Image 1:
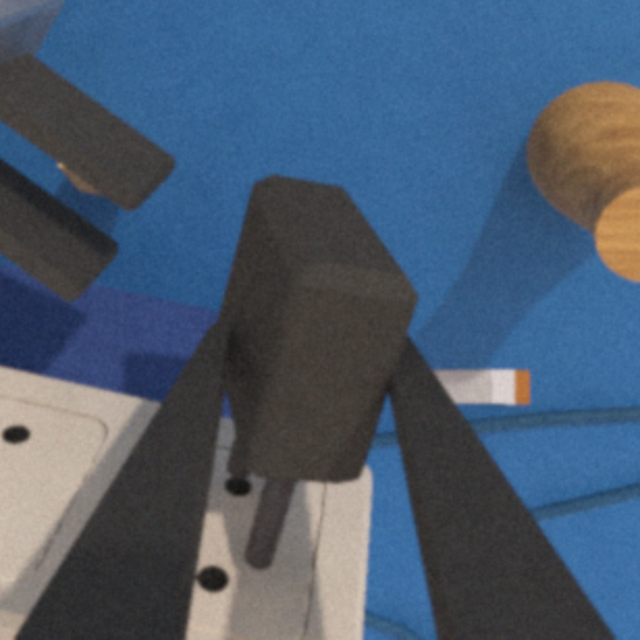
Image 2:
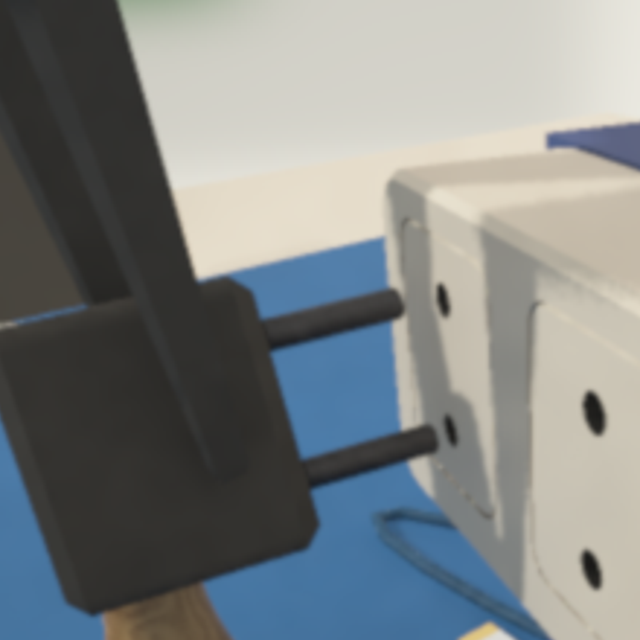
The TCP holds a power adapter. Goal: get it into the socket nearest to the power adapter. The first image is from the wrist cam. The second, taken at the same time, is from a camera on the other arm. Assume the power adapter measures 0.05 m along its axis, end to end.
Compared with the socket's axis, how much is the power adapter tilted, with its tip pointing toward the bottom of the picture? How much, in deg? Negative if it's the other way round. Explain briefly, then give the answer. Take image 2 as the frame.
Tip at [418, 370]
50 mm back along its center line: [32, 475]
If it were straight, that would be at [20, 454]
The difference has a component of 23.5 px toward the bottom of the picture
At about 8.39 px/mm, that's 23.5 / 8.39 = 2.8 mm
Its back end leans asin(2.8 / 50) = 3° that way, so its tip points toward the top of the picture
=> -3

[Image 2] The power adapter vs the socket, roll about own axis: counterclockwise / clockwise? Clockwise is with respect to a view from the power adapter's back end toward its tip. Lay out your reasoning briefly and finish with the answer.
Across its tip, its midline runs from [396, 286] to [438, 451]
Matched to the socket, that would run from [403, 290] to [431, 443]
So it's rolled about 19° counterclockwise
=> counterclockwise

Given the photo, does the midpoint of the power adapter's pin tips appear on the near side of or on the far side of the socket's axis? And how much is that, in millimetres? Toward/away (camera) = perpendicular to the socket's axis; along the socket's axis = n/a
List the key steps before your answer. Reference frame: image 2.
Image 2: tip at [418, 370], socket at [447, 367]
Image 1: tip at [247, 513], socket at [226, 529]
Let g be the gap along the axis, d the offset away from image 2's camera, and s the offset downward in image 2
s ≈ -0.4 mm
In image 2 it looks 3.9 mm out along the axis: 0.94 g + 0.34 d = 3.9
In image 1 it looks 2.7 mm across the axis (right is positive): 0.94 d - 0.35 s = 2.7
Solving: g = 3.2 mm, d = 2.7 mm
=> 2.7 mm to the far side

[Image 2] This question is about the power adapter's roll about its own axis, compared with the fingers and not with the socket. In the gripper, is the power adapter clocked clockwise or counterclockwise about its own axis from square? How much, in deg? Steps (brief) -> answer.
Across its tip, its midline runs from [396, 286] to [438, 451]
Square in the fingers, that would run from [400, 288] to [434, 447]
So it's rolled about 13° counterclockwise
=> 13° counterclockwise

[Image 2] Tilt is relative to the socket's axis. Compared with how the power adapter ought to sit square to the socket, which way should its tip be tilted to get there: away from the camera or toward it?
Away from the camera

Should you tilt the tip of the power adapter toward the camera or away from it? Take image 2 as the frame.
away
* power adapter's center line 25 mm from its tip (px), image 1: [287, 374]
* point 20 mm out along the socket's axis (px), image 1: [244, 424]
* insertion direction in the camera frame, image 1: [-0.16, 0.93, 0.32]
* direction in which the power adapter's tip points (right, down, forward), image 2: [0.92, -0.28, 0.28]
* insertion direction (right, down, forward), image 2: [0.89, -0.23, 0.39]
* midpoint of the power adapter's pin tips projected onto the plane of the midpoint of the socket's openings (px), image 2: [439, 366]
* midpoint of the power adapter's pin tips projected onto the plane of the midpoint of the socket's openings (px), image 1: [244, 529]
